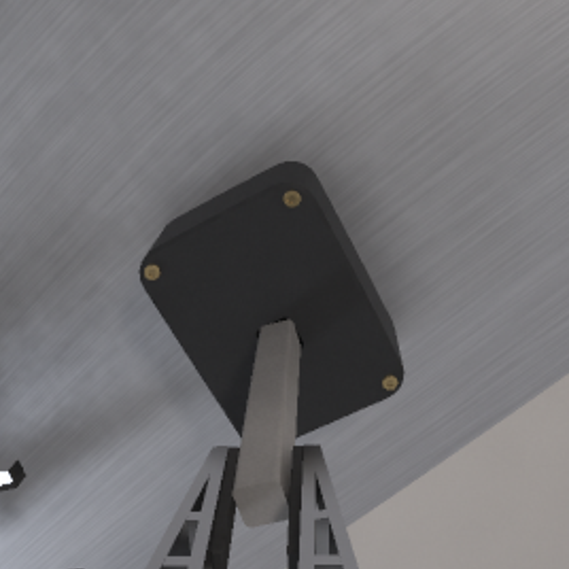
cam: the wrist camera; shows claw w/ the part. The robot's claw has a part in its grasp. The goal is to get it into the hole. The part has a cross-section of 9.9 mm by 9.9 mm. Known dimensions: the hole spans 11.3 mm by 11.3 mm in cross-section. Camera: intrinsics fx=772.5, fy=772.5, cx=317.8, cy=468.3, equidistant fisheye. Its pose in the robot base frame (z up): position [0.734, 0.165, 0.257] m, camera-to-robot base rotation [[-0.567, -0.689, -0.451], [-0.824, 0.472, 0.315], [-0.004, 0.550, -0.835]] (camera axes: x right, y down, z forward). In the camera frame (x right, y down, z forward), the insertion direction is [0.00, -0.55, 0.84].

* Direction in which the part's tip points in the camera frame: [0.00, -0.55, 0.83]
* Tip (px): (280, 338)
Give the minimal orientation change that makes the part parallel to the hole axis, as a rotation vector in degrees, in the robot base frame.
[0, 0, 0]
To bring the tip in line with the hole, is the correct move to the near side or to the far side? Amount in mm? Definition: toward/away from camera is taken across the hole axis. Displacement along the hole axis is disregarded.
Far side, 0.6 mm
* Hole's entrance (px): (279, 339)
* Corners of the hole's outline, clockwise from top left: (253, 331), (287, 315), (306, 347), (272, 363)
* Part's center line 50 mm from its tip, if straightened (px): (270, 424)
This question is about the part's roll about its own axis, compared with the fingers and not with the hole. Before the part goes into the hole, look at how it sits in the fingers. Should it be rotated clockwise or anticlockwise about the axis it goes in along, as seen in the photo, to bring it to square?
It should be rotated clockwise.
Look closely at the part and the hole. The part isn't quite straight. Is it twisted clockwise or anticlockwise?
clockwise
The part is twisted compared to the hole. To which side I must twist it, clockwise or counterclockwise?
Counterclockwise
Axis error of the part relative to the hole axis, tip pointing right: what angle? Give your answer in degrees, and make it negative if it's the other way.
0
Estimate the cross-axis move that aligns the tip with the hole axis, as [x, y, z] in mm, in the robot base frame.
[-0.4, 0.4, 0.0]
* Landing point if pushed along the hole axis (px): (280, 337)
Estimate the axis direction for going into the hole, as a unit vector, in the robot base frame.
[0.00, 0.00, -1.00]
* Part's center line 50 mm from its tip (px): (270, 424)
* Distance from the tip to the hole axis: 0.6 mm
